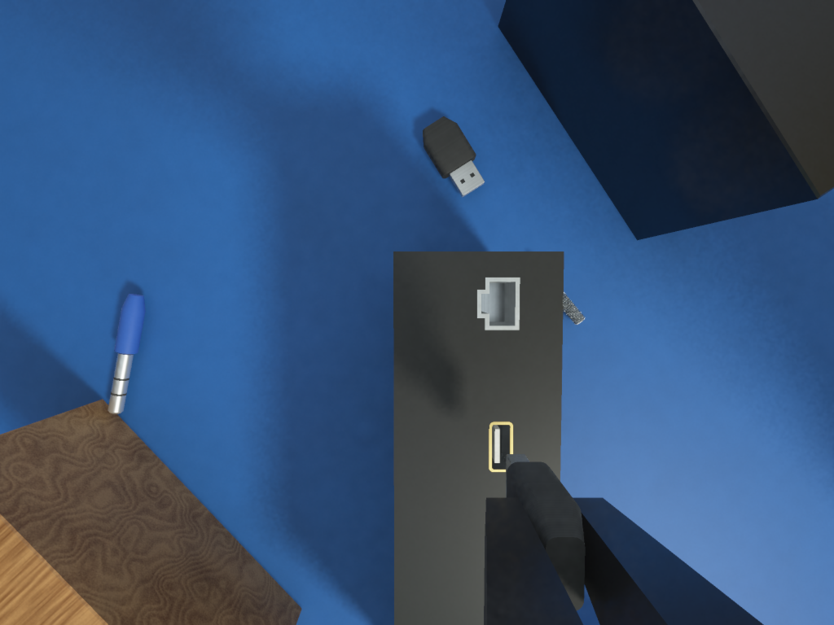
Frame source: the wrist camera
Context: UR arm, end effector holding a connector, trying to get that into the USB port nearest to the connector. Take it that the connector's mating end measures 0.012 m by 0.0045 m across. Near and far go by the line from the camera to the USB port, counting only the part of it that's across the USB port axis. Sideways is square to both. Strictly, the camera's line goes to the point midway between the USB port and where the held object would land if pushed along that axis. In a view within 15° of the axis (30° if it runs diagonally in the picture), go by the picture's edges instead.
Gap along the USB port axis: 18.7 mm
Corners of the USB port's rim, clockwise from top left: [492, 424], [510, 424], [509, 469], [491, 469]
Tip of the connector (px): [515, 478]

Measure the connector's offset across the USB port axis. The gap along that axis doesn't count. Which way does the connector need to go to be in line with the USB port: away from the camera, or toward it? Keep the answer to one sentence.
It needs to go toward the camera.

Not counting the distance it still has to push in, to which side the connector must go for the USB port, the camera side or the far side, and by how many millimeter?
To the camera side, 0.7 mm.
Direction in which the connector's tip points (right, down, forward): [0.00, -0.05, 1.00]
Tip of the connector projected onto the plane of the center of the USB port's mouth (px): [500, 450]
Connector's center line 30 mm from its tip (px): [554, 554]
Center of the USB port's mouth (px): [501, 447]

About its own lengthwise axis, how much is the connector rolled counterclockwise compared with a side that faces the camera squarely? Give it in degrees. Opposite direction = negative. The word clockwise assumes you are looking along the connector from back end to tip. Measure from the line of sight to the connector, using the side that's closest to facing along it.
-28
